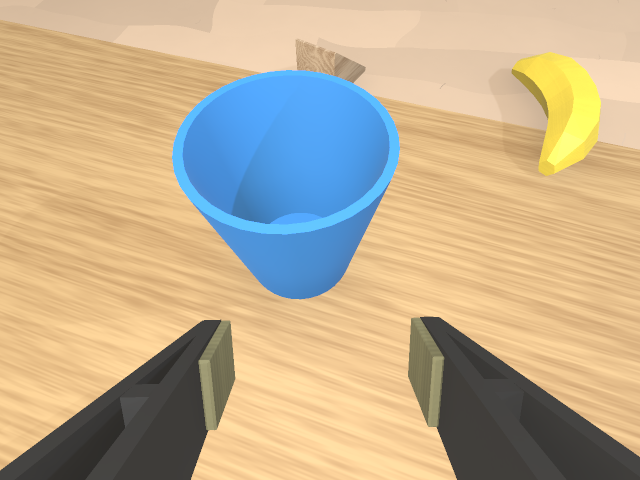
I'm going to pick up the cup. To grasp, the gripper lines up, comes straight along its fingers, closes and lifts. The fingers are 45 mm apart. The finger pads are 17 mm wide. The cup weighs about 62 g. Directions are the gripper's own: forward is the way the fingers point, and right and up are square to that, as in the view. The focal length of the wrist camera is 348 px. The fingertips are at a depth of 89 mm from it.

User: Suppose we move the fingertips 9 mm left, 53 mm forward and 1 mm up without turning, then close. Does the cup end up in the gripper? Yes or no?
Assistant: No
